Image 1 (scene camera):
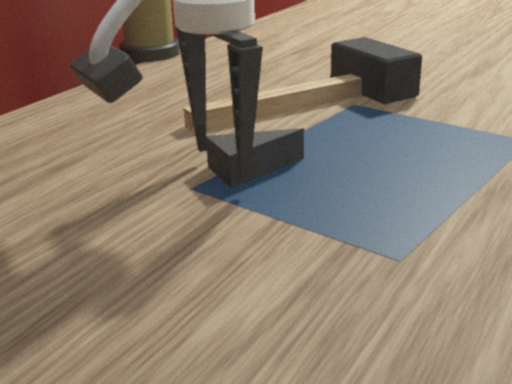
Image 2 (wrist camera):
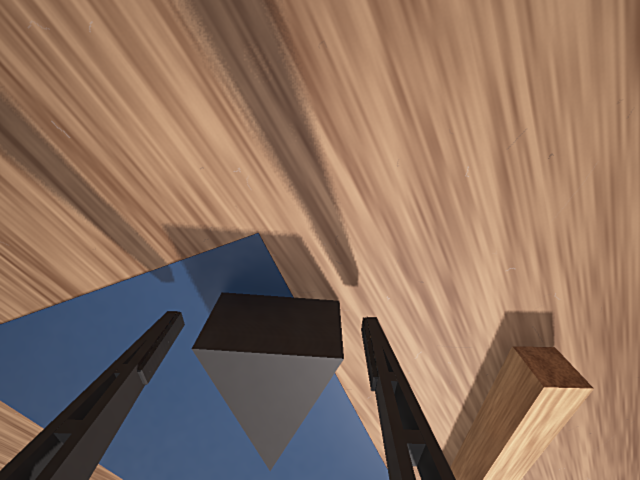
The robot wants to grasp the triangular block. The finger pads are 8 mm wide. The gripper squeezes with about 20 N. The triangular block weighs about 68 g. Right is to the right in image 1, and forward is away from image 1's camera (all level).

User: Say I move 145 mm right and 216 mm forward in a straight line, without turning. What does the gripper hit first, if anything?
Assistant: The triangular block
